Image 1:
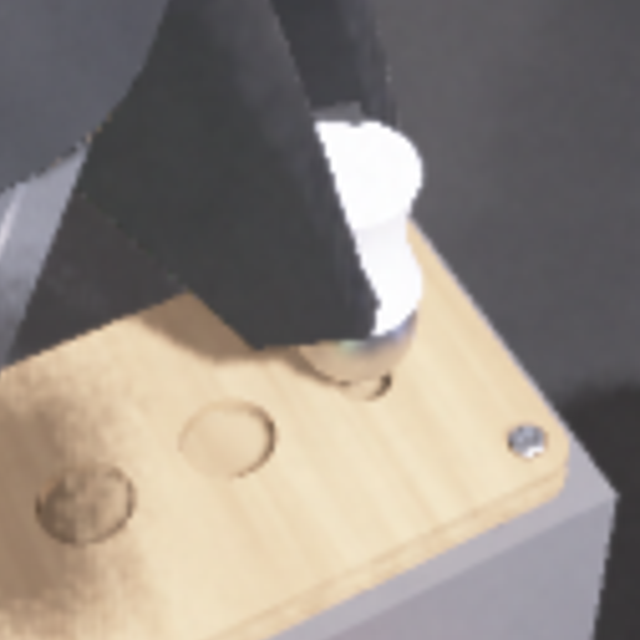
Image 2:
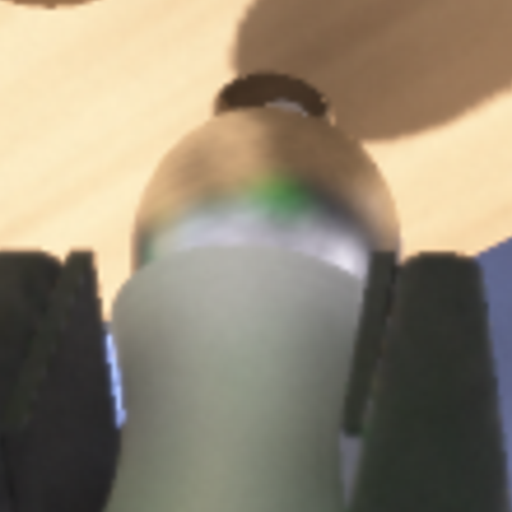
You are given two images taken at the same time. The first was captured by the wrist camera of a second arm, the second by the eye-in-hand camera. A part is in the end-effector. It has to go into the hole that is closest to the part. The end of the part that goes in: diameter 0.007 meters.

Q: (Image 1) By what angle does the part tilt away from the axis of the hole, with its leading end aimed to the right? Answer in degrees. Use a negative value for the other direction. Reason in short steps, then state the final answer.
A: Leading end at x=358, y=366
30 mm back along its center line: x=349, y=228
If it were straight, that would be at x=349, y=228
The difference has a component of 0.0 px to the right
At about 7.79 px/mm, that's 0.0 / 7.79 = 0.0 mm
Its rear end leans asin(0.0 / 30) = 0° that way
So: 0
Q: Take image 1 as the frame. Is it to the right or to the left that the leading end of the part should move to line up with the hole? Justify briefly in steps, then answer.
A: Leading end at x=358, y=366, hole at x=363, y=377
Gap along the axis ≈ 1.1 mm
Pushed straight in, it lands at x=358, y=371
Its miss has a component of 4.7 px to the left
Scale that way ≈ 6.95 px/mm
Offset = 4.7 / 6.95 = 0.7 mm
So: Right
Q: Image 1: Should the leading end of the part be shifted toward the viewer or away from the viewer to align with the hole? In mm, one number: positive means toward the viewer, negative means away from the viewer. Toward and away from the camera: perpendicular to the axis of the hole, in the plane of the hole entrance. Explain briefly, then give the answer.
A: Image 1: leading end at x=358, y=366, hole at x=363, y=377
Image 2: leading end at x=284, y=118, hole at x=272, y=116
Let g be the gap along the axis, d the offset away from image 1's camera, and s the offset to the right in image 1
s ≈ -0.7 mm
In image 1 it looks 1.6 mm out along the axis: 0.59 g + 0.81 d = 1.6
In image 2 it looks 0.0 mm out along the axis: 0.74 g - 0.29 d + 0.61 s = 0.0
Solving: g = 1.1 mm, d = 1.2 mm
So: 1.2
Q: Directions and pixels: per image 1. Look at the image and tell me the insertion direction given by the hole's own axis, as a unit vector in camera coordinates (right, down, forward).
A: [0.01, 0.58, 0.81]
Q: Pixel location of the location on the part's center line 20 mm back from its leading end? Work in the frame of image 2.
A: x=254, y=351
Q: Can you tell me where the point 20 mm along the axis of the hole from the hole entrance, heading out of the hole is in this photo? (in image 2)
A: x=242, y=347
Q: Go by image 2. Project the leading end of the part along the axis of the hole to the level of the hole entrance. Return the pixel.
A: x=285, y=106
